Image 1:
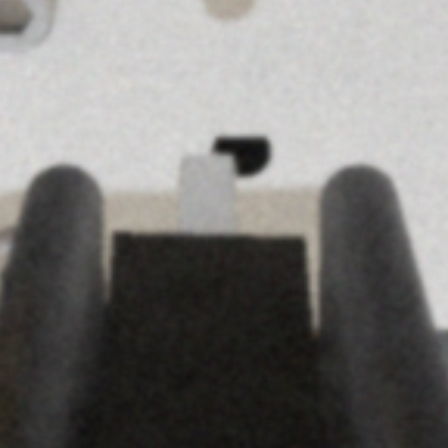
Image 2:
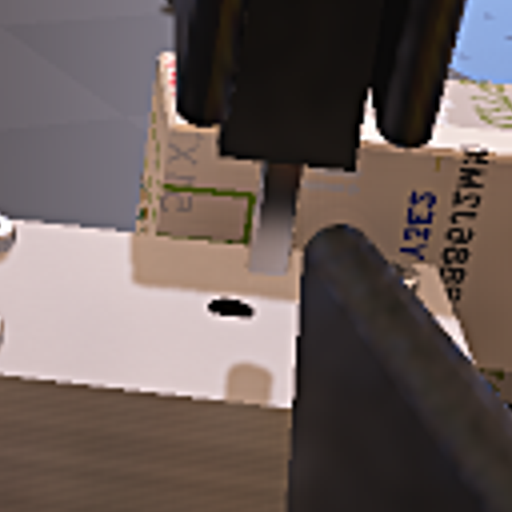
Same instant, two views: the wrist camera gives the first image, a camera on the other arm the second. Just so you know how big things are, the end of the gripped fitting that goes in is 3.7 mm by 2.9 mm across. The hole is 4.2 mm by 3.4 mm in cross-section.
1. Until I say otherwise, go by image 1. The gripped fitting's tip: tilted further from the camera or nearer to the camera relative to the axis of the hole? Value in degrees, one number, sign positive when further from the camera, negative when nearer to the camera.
0
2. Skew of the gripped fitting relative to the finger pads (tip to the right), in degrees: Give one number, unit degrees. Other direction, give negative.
0
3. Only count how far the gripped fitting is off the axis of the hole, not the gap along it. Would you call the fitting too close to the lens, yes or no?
Yes
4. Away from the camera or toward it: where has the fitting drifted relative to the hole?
Toward it
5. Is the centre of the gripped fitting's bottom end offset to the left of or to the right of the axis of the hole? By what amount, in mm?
left, 2.3 mm
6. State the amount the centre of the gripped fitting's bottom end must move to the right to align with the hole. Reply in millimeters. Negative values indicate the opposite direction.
2.3
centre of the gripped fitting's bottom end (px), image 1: (206, 167)
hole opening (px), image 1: (241, 152)
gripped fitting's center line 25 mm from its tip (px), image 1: (209, 409)
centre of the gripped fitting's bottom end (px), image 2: (267, 270)
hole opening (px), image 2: (231, 309)
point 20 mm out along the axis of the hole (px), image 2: (263, 101)
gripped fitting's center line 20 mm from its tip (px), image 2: (300, 54)
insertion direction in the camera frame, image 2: [-0.06, 0.93, 0.37]
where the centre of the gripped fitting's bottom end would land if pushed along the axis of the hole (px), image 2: (258, 321)
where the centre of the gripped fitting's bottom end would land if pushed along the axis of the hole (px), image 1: (207, 128)
